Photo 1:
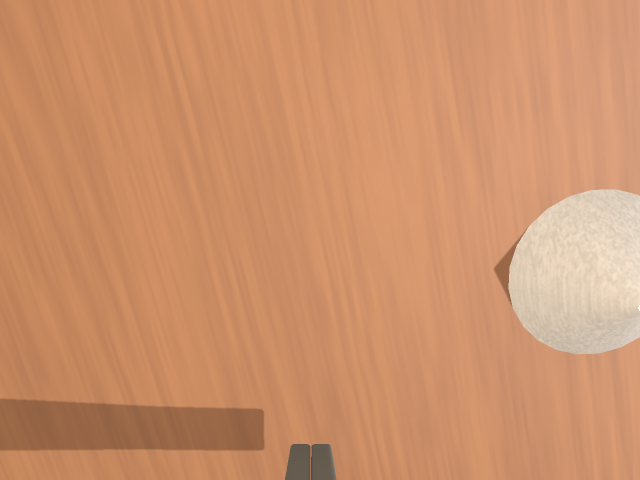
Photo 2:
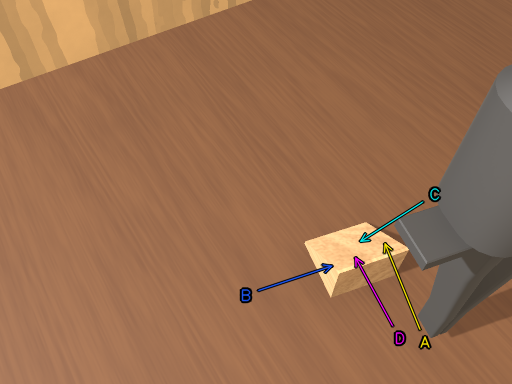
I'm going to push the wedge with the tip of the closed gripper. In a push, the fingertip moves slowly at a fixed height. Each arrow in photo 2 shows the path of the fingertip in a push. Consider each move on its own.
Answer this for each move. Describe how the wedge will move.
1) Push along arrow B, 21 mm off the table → It slides along with almost no turn.
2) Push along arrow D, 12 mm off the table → It slides along with almost no turn.
